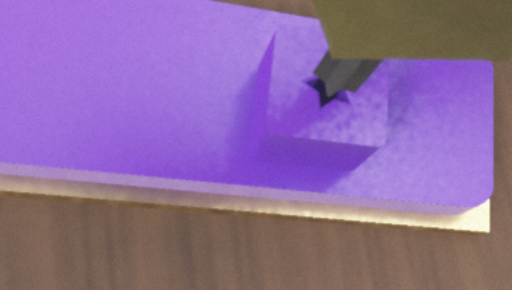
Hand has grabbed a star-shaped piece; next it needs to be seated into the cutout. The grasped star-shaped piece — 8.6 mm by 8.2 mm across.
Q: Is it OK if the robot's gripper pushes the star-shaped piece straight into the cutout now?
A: Yes. It's lined up and straight, so push it straight in.
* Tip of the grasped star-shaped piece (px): (336, 76)
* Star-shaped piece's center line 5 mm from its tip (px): (343, 67)
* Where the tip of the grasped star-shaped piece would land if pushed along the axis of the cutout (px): (330, 85)
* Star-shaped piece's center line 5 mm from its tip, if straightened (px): (343, 67)
